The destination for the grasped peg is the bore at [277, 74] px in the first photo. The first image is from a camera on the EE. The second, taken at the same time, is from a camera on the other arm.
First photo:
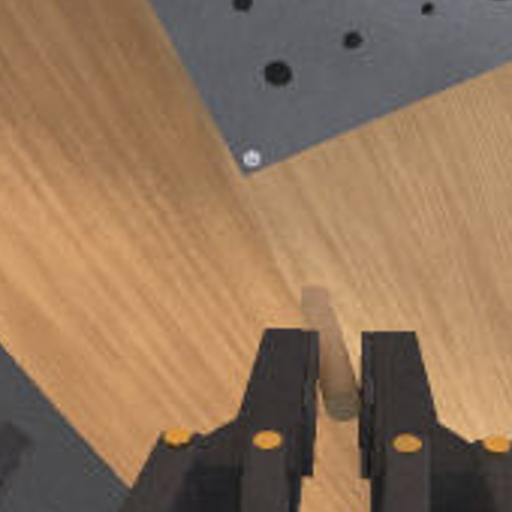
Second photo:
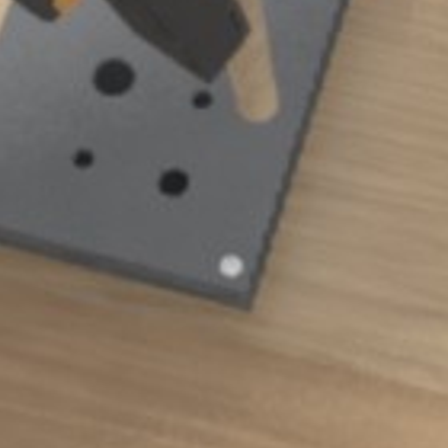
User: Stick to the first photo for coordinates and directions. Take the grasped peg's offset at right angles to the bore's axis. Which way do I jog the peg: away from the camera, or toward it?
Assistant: toward
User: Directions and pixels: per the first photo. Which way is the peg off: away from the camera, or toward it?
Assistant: away
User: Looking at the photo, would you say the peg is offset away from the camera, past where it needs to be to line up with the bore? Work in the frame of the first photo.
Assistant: Yes
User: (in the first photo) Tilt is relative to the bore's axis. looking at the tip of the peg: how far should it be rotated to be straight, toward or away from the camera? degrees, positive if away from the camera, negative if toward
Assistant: -4.3°
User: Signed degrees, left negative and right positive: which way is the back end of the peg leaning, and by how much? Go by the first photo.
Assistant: +2.4°
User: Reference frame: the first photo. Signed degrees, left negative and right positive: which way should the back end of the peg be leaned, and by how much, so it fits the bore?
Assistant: -2.4°
